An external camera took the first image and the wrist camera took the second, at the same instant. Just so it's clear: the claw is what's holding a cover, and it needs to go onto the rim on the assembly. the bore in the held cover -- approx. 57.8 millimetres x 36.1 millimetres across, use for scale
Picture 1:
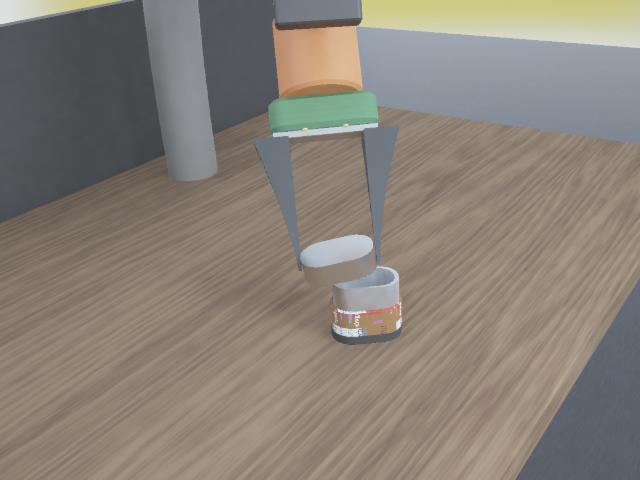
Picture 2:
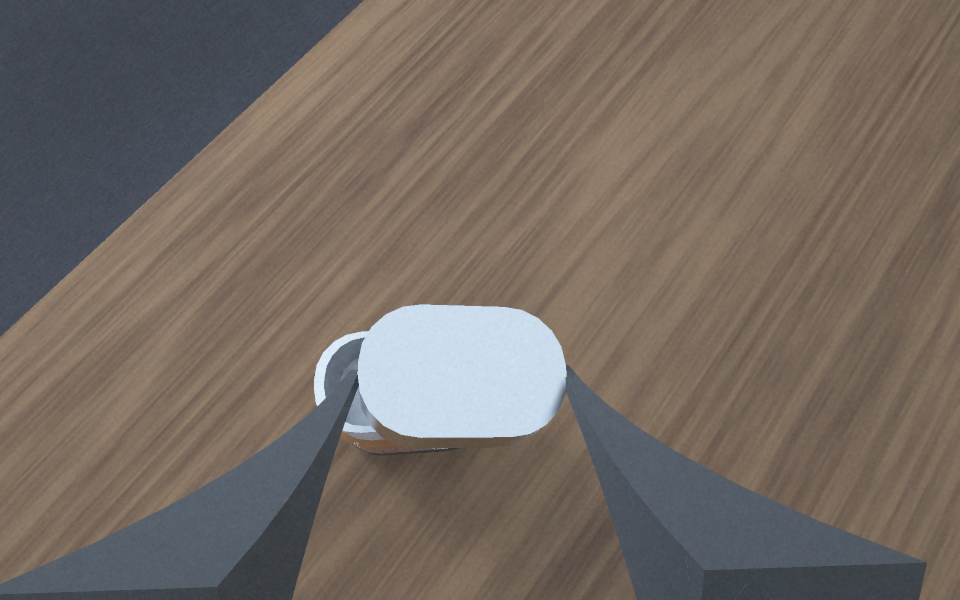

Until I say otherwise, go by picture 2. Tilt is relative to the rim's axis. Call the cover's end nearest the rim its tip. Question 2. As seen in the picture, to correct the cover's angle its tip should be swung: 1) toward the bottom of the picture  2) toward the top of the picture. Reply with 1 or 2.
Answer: 2
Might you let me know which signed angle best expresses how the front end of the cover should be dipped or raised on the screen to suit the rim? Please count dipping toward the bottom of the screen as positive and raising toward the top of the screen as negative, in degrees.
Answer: -3°
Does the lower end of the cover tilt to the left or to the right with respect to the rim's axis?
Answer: left
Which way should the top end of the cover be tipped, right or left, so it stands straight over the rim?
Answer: It should be tipped left.
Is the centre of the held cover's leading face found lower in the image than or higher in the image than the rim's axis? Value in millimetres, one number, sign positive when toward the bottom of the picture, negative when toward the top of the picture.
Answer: 3.8
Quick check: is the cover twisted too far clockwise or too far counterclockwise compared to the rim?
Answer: clockwise
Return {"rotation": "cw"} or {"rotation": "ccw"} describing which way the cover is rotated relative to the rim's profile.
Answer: {"rotation": "cw"}
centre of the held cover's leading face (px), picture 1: [341, 270]
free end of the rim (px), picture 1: [365, 277]
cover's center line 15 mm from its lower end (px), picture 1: [337, 255]
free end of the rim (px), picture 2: [397, 378]
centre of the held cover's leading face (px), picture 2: [456, 385]
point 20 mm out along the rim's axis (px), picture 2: [389, 364]
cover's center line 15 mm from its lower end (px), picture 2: [462, 372]
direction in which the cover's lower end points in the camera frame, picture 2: [-0.16, 0.38, 0.91]
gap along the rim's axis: 6.6 mm
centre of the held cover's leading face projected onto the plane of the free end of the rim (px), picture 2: [457, 389]
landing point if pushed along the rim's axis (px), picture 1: [341, 276]
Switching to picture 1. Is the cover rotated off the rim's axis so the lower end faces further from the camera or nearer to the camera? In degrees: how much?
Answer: further, 4°
